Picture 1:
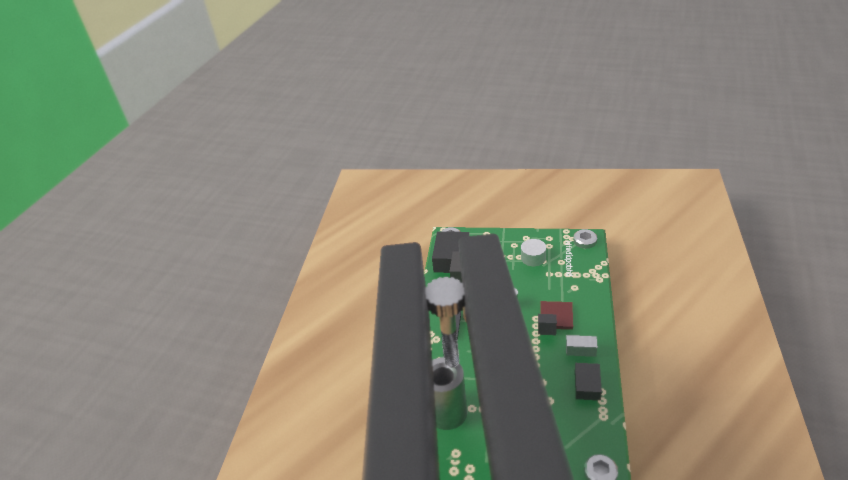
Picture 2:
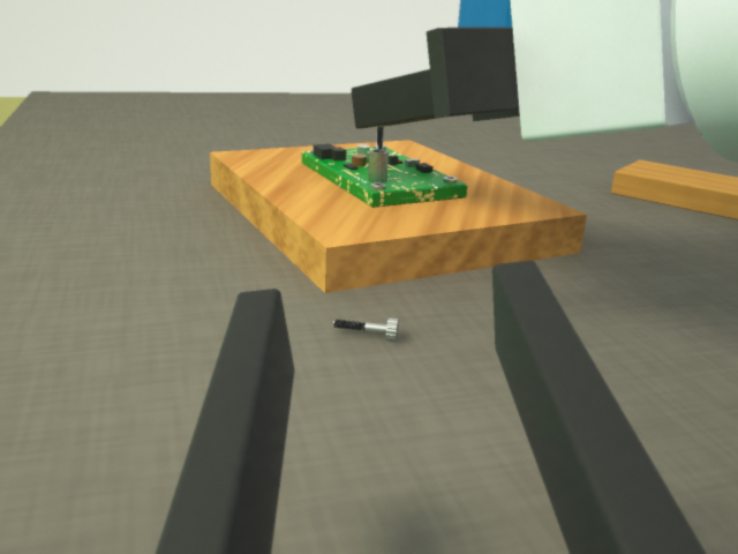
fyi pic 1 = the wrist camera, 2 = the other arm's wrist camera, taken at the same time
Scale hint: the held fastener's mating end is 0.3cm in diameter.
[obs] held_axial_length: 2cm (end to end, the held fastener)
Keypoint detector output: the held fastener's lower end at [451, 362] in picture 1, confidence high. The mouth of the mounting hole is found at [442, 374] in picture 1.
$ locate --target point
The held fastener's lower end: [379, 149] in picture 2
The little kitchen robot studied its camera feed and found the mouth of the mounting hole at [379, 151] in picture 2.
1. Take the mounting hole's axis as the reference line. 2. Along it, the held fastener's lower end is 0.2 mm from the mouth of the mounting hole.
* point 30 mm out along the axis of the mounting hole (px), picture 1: [427, 259]
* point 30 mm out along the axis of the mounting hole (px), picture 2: [383, 78]
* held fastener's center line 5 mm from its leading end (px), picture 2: [379, 137]
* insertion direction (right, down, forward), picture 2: [-0.05, 0.92, 0.38]
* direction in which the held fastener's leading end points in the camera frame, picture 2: [-0.05, 0.92, 0.38]
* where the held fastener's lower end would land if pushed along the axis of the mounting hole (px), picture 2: [379, 149]
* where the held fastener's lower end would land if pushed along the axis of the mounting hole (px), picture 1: [451, 362]
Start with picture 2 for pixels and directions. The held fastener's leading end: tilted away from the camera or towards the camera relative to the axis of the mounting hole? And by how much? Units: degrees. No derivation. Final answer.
0°
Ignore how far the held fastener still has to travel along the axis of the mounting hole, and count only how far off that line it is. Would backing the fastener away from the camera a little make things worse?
Yes
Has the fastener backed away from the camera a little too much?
Yes
